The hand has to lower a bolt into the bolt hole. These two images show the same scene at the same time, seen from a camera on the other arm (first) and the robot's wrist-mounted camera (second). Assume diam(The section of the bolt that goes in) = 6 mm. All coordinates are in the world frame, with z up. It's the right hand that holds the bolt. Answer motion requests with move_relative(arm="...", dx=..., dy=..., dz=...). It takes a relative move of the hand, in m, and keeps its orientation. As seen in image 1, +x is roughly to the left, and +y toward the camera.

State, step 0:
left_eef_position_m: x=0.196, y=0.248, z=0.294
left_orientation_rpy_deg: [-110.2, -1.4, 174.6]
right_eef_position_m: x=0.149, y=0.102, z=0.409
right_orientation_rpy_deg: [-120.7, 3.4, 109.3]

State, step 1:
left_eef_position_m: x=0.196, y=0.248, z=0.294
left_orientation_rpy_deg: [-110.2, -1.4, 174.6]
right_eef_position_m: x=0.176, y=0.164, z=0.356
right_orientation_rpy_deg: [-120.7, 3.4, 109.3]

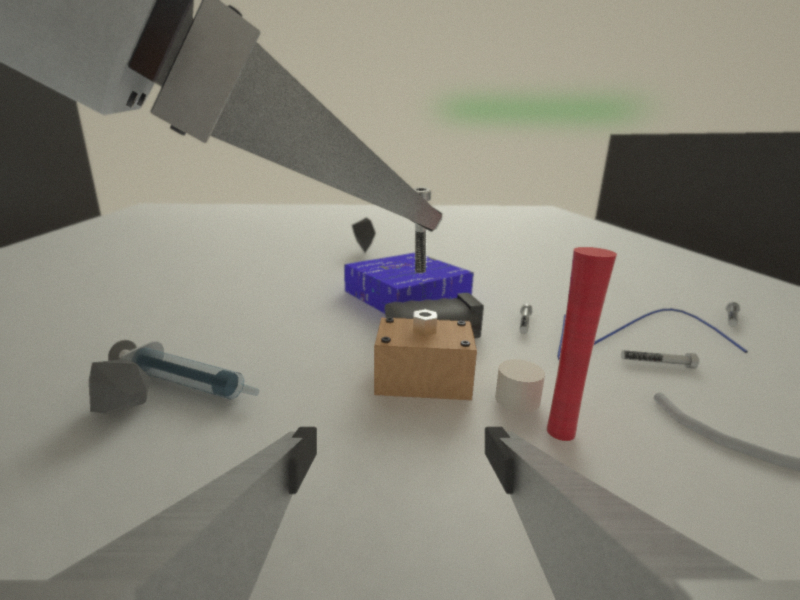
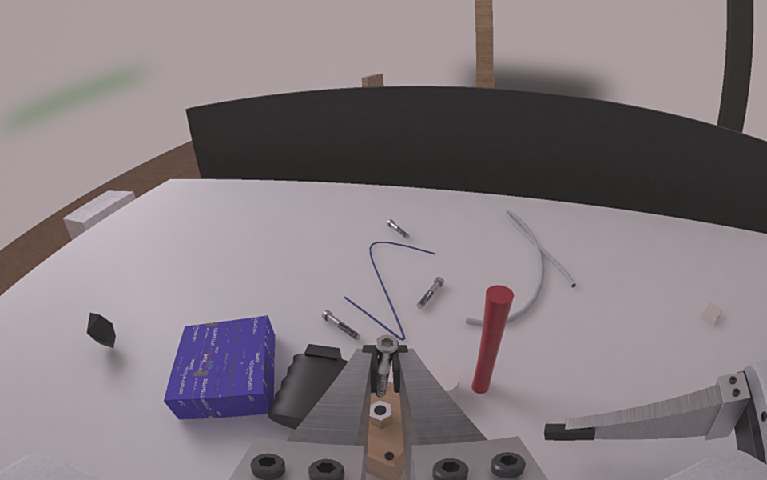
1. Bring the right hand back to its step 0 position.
move_relative(arm="right", dx=-0.027, dy=-0.062, dz=0.053)
